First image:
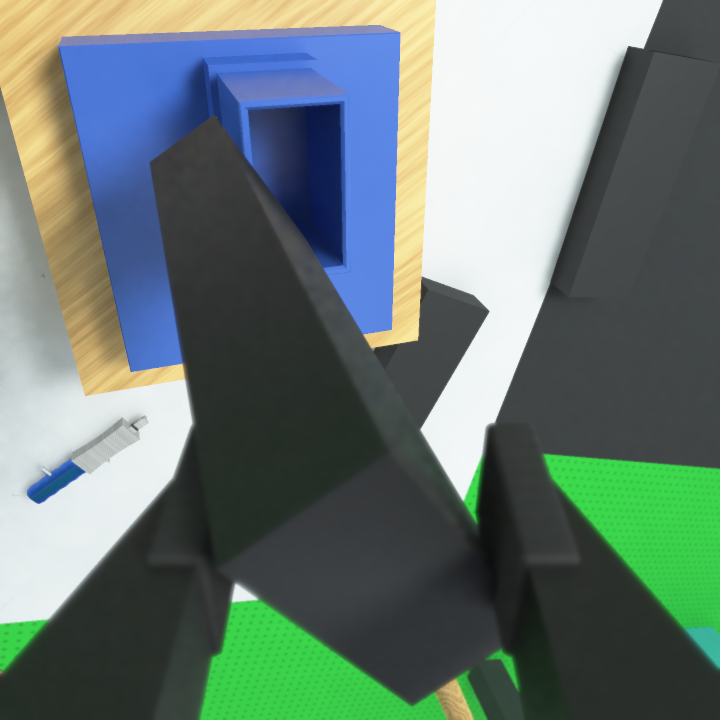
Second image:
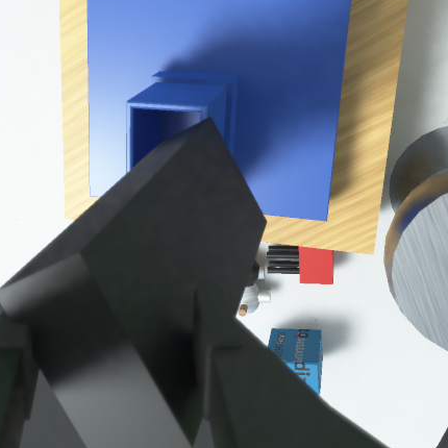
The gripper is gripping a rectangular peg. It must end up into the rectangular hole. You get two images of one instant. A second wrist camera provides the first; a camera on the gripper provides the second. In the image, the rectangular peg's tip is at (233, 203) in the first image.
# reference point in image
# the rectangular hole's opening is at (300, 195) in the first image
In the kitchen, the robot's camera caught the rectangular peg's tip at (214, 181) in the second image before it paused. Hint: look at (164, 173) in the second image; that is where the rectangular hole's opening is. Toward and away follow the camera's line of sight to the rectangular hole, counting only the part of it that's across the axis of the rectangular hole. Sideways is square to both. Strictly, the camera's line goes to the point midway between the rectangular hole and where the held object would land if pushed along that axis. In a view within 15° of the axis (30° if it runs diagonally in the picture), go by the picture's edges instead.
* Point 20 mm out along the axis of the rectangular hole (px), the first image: (320, 223)
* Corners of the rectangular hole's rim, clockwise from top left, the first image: (248, 110), (341, 104), (343, 266), (262, 277)
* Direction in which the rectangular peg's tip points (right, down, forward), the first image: [-0.30, -0.53, 0.79]
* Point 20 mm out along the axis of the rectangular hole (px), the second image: (147, 192)
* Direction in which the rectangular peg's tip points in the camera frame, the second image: [0.30, -0.30, 0.90]
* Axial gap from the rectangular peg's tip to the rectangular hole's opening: 2.0 mm
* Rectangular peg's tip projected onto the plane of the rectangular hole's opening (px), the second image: (215, 179)
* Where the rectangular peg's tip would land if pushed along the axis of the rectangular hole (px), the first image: (231, 200)
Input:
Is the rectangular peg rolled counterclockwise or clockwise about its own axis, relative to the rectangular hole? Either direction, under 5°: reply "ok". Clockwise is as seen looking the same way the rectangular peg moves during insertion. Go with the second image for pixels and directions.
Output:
Counterclockwise
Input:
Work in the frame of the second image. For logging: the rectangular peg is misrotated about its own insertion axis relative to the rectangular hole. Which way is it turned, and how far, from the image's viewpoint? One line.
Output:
counterclockwise 31.2 degrees
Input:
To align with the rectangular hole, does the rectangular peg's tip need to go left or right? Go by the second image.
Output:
Left
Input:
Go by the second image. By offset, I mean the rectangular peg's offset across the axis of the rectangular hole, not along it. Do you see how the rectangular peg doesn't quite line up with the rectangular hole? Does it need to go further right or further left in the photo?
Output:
It needs to go further left.
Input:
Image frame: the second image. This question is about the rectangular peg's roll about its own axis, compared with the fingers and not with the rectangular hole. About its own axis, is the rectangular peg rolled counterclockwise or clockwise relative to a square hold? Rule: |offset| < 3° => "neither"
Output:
Counterclockwise
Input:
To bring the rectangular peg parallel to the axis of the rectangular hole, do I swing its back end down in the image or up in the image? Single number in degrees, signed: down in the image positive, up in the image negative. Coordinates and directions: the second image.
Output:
1.2
